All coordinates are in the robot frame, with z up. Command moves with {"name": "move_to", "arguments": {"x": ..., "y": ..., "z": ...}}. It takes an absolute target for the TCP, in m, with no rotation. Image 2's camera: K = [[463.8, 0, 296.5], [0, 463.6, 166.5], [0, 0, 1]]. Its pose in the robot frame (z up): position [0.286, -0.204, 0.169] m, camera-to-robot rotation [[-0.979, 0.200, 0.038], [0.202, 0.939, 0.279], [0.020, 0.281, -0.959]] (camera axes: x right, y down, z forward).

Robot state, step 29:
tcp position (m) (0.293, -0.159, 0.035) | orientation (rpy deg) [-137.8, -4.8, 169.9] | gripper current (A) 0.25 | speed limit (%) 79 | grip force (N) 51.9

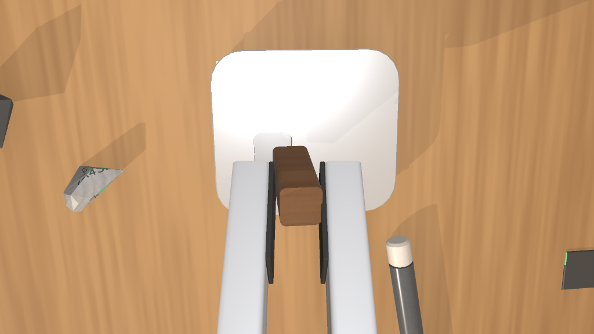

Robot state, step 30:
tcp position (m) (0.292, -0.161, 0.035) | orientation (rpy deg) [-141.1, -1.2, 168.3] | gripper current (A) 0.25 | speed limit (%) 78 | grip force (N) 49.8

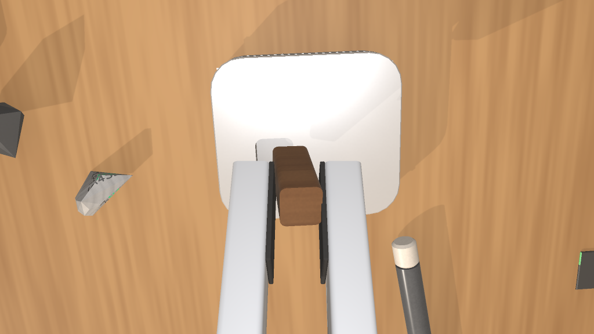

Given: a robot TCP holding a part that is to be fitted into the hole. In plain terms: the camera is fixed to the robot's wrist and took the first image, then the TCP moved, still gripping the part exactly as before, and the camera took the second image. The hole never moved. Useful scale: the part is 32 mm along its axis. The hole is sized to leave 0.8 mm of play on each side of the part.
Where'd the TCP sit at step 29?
(0.293, -0.159, 0.035)

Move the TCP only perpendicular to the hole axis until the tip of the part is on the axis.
{"name": "move_to", "arguments": {"x": 0.297, "y": -0.162, "z": 0.035}}

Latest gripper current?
0.25 A

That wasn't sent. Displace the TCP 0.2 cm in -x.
{"name": "move_to", "arguments": {"x": 0.290, "y": -0.161, "z": 0.035}}
